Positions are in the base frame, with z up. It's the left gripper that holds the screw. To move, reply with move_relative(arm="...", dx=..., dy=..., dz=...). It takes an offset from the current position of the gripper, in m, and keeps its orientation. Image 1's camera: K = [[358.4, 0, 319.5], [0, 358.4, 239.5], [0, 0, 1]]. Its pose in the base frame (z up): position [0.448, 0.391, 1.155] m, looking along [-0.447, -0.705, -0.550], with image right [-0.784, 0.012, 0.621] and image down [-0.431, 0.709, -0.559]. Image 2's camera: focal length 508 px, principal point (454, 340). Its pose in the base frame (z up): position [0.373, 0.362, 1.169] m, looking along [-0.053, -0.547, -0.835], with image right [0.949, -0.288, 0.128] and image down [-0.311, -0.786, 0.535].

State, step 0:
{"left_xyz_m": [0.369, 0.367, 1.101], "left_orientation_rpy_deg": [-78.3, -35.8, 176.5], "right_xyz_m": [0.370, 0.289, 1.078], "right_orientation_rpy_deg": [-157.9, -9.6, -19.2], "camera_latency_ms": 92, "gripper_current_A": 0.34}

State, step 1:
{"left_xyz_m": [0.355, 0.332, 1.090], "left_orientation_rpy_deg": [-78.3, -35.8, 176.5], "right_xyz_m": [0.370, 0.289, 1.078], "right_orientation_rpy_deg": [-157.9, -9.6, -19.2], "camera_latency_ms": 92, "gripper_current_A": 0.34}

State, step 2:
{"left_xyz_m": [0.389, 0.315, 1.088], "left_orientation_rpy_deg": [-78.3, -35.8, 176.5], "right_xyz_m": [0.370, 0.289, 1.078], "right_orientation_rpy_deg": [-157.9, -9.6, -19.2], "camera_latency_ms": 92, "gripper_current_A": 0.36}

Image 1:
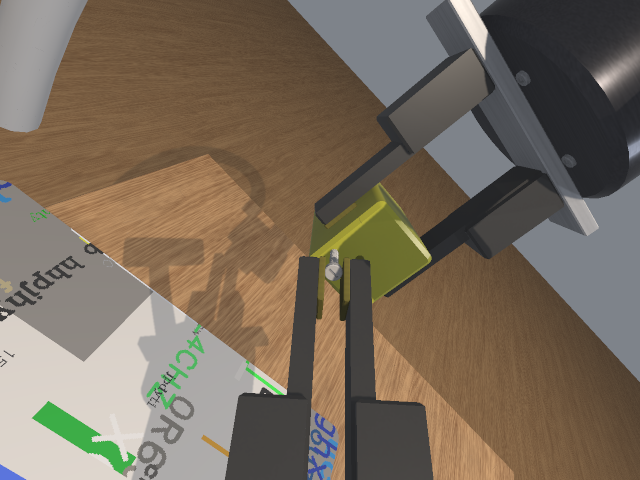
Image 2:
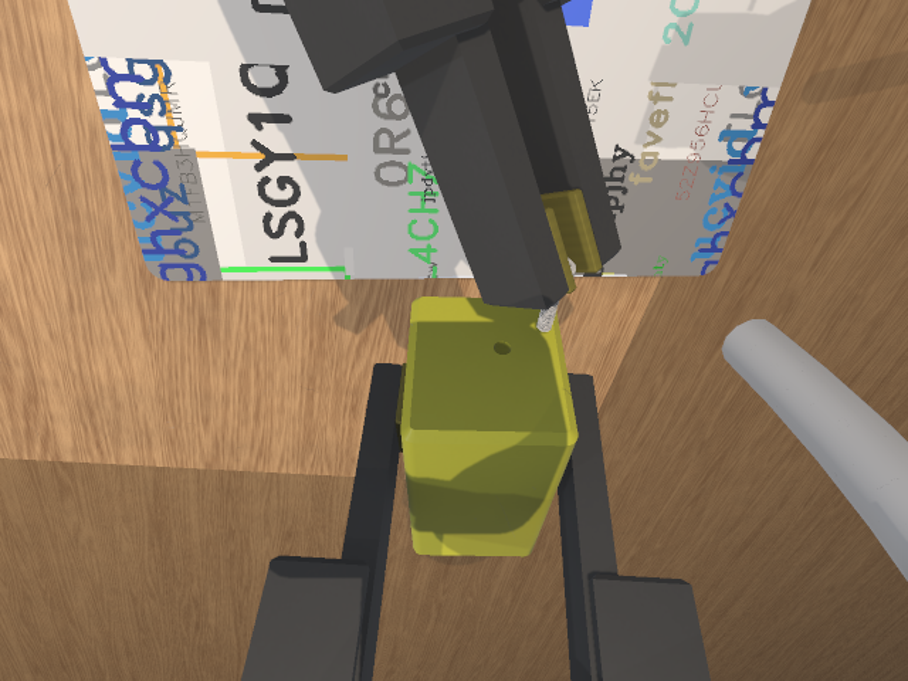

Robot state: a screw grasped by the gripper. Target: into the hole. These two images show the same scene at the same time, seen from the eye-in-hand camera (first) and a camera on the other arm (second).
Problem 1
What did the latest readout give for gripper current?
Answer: 0.36 A

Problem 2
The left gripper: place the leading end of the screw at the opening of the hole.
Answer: move_relative(arm="left", dx=-0.009, dy=0.001, dz=0.003)
